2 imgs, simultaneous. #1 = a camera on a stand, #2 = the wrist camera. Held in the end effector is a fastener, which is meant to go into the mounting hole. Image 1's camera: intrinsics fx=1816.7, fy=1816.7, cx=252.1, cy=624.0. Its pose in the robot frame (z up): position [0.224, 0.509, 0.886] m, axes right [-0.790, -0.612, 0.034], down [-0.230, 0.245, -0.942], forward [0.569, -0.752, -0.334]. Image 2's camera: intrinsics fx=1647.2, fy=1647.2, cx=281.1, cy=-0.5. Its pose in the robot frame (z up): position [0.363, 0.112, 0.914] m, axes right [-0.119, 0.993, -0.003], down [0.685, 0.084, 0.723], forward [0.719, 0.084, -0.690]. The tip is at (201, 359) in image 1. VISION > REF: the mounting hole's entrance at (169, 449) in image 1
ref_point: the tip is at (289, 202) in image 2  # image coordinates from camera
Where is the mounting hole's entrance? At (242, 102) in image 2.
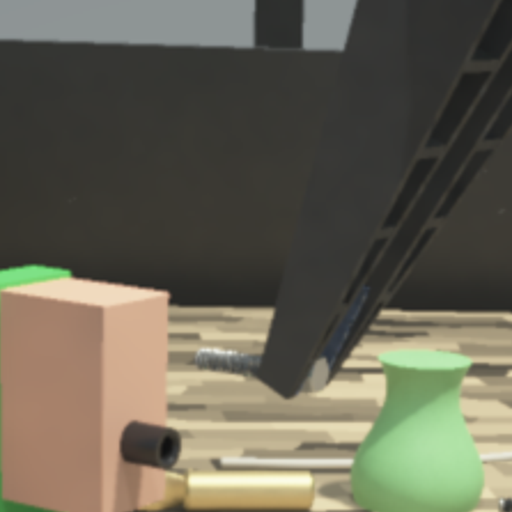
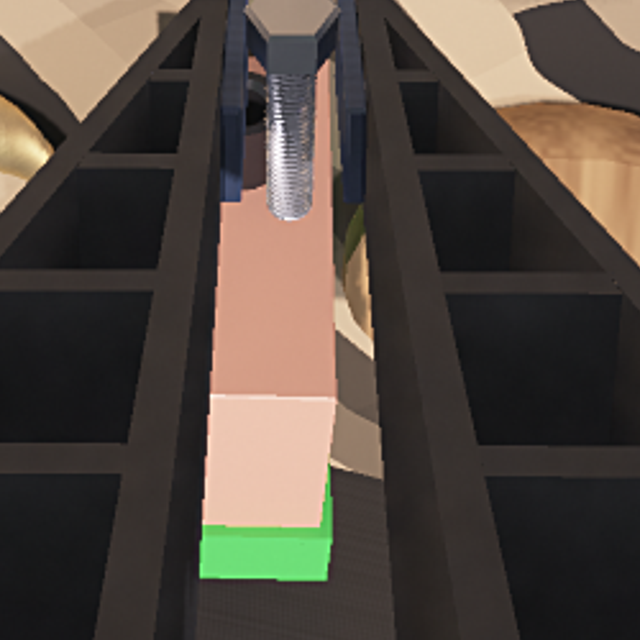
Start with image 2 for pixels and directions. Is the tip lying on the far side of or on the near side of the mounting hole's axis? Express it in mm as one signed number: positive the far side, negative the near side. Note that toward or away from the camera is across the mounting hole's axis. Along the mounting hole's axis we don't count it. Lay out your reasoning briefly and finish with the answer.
Image 2: tip at (289, 202), mounting hole at (242, 102)
Image 1: tip at (201, 359), mounting hole at (169, 449)
Let g be the gap along the axis, d the offset away from image 2's camera, and s the offset to the right in image 2
s ≈ 7.0 mm
In image 2 it looks -12.4 mm out along the axis: 0.64 g + 0.76 d - 0.02 s = -12.4
In image 1 it looks -25.3 mm across the axis (down is positive): 0.97 d + 0.26 s = -25.3
Solving: g = 14.0 mm, d = -28.0 mm
So: -28.0

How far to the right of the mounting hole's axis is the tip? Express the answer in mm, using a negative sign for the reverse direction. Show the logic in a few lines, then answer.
Tip at (289, 202), mounting hole at (242, 102)
Gap along the axis ≈ 14.3 mm
Pushed straight in, it lands at (284, 267)
Its miss has a component of 50.8 px right
Scale that way ≈ 7.22 px/mm
Offset = 50.8 / 7.22 = 7.0 mm
So: 7.0

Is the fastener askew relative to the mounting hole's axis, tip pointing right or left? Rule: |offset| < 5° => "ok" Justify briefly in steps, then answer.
Tip at (289, 202)
30 mm back along its center line: (291, 47)
If it were straight, that would be at (301, 43)
The difference has a component of 9.8 px left
At about 8.85 px/mm, that's 9.8 / 8.85 = 1.1 mm
Its rear end leans asin(1.1 / 30) = 2° that way, so its tip points right
So: ok

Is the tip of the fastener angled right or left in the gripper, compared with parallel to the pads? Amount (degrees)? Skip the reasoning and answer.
0°

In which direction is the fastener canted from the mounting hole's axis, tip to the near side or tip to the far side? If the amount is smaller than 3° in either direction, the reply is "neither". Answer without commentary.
neither

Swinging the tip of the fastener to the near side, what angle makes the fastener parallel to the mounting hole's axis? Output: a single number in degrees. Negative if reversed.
1
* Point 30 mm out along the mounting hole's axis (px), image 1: (258, 466)
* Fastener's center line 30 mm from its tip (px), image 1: (297, 371)
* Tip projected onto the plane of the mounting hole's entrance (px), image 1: (158, 352)
